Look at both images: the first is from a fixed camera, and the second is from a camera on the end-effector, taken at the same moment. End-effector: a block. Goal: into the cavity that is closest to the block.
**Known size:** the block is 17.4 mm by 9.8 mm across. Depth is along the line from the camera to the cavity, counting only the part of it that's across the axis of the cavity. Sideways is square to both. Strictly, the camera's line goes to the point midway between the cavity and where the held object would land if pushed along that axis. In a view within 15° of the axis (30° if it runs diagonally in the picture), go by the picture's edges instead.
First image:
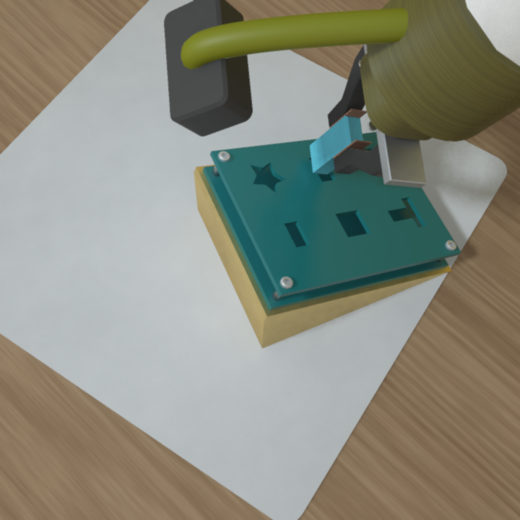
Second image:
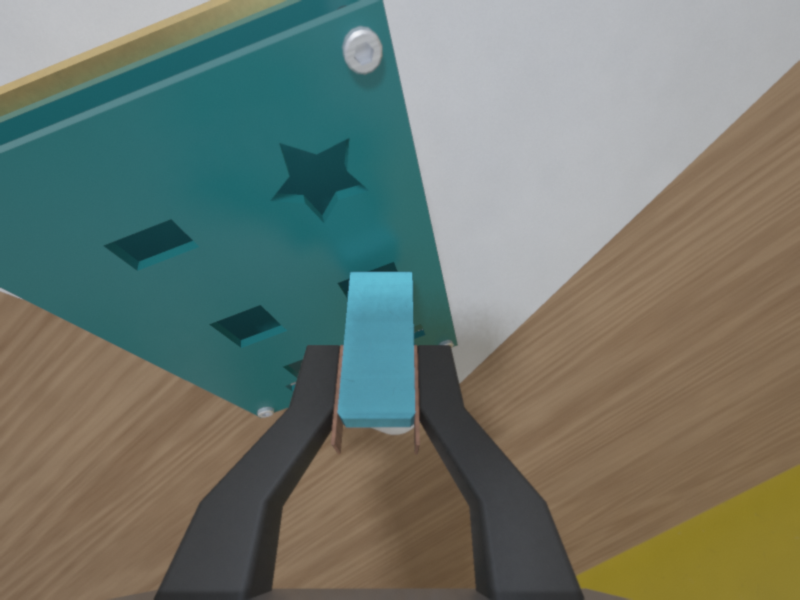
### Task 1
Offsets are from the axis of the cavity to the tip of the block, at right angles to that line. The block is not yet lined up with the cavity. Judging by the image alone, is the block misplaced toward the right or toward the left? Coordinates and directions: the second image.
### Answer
Toward the right
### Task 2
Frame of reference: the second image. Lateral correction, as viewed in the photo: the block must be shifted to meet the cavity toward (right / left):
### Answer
Left
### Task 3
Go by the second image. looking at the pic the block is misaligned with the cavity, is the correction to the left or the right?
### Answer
to the left
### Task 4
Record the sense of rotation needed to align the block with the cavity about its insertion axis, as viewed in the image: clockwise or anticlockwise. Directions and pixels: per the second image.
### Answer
anticlockwise
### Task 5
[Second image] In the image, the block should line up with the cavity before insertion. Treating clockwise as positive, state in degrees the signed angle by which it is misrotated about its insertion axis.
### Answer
+13°
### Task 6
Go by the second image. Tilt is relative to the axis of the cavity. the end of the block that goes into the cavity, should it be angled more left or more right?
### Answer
left
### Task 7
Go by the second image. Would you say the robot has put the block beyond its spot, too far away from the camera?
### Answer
No
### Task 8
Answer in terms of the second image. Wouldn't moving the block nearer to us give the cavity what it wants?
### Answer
No
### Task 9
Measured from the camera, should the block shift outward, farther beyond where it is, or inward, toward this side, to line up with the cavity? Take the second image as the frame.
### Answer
Outward
